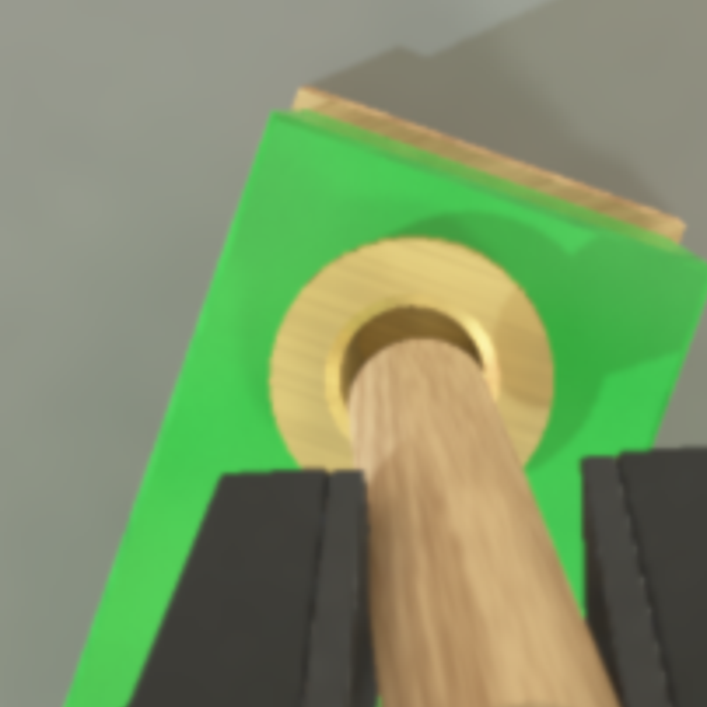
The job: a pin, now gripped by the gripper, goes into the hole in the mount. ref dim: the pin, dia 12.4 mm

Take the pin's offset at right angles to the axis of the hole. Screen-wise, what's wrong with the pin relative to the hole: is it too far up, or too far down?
It's too far down on the screen.
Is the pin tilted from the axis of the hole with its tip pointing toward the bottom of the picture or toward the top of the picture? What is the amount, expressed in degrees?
7.3° up
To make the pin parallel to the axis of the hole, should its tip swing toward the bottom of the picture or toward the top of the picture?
down
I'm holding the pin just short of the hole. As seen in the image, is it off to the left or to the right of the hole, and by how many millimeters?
To the right, 0.9 mm
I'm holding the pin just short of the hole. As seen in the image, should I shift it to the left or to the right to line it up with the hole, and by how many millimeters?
To the left, 0.9 mm
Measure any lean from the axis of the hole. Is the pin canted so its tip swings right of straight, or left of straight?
Left
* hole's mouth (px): (412, 380)
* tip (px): (420, 408)
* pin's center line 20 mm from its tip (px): (442, 494)
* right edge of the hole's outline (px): (486, 380)
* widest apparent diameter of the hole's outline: 148 px
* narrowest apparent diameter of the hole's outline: 146 px
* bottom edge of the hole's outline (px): (412, 453)
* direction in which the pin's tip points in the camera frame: [-0.12, -0.19, 0.97]
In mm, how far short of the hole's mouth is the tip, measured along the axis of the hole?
Hard to tell when looking along the axis: about 2 to 17 mm. A look from the side would help.
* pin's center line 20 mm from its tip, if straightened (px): (414, 460)
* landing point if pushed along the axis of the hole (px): (422, 393)
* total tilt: 9.2°
